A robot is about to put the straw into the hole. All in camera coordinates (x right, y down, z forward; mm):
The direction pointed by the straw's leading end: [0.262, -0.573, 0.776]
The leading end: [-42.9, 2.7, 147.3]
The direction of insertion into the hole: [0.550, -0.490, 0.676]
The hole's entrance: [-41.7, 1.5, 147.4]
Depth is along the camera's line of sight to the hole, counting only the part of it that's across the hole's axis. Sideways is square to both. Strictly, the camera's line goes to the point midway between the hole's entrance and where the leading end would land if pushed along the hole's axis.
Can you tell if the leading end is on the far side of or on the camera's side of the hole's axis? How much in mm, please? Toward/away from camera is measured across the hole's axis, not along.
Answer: 1.0 mm to the far side
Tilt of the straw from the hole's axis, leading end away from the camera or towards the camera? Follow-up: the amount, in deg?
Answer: 14 deg away
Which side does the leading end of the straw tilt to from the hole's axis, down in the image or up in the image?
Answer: Up
